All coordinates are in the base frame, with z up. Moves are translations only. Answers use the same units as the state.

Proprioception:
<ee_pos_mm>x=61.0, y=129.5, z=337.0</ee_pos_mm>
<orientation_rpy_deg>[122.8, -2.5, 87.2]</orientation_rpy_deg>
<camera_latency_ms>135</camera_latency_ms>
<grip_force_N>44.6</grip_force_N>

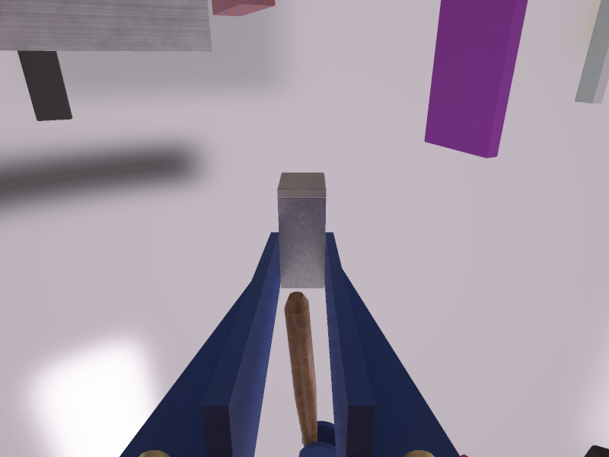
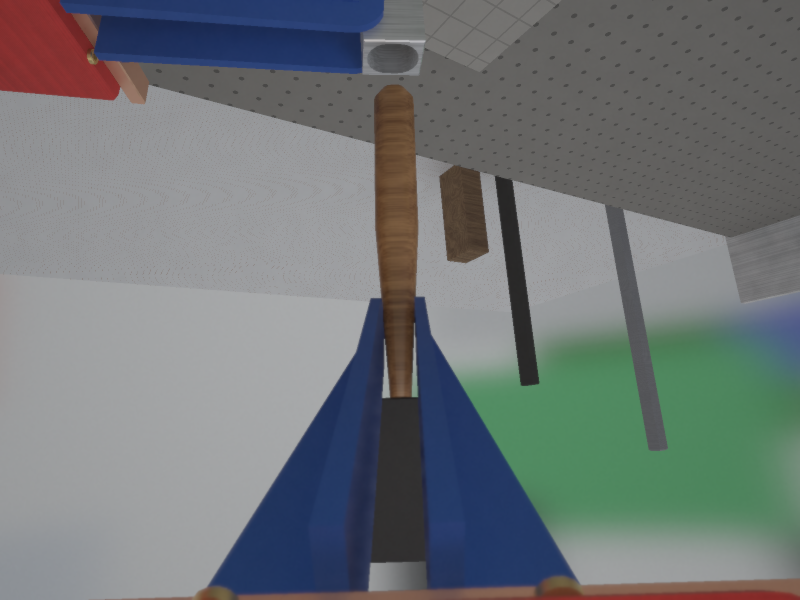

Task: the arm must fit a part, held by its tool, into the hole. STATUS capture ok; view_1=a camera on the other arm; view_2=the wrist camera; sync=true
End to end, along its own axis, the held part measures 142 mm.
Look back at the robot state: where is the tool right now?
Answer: x=61.0, y=129.5, z=337.0
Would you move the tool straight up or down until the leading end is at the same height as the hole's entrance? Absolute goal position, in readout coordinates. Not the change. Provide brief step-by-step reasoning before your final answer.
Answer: Now at x=61.0, y=129.5, z=337.0
Move by x=0.0, y=0.0, z=-9.8
x: 61.0 + 0.0 = 61.0
y: 129.5 + 0.0 = 129.5
z: 337.0 - 9.8 = 327.2
So: x=61.0, y=129.5, z=327.2
